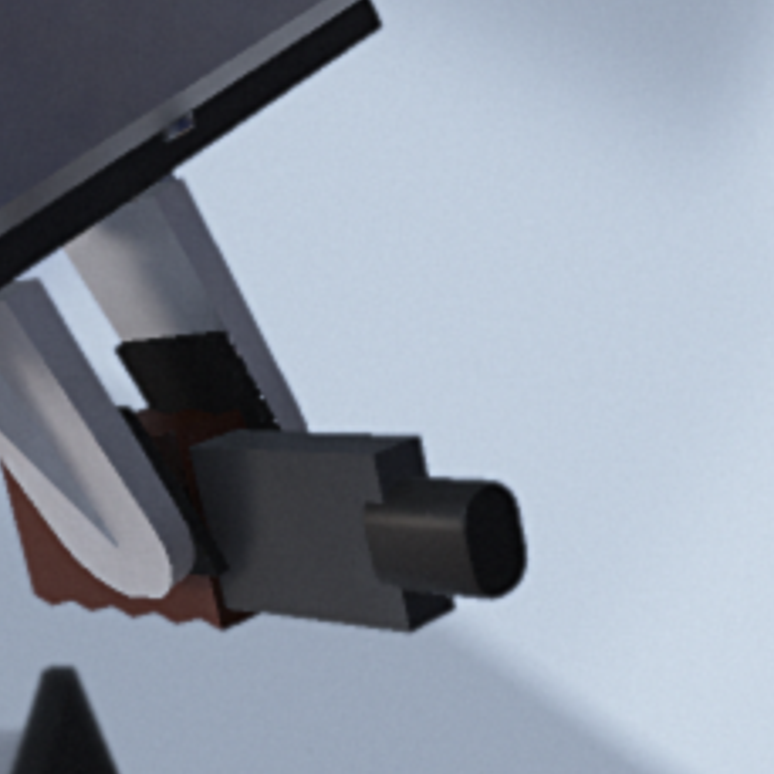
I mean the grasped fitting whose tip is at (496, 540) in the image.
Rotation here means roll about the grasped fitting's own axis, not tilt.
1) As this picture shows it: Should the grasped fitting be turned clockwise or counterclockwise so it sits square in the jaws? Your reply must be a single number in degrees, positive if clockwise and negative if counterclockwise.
-18
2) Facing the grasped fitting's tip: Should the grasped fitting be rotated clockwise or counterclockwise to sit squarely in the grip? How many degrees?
counterclockwise, 18°
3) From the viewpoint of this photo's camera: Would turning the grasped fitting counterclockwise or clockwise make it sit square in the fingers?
counterclockwise
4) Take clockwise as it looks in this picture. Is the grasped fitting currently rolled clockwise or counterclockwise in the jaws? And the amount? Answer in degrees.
clockwise, 18°
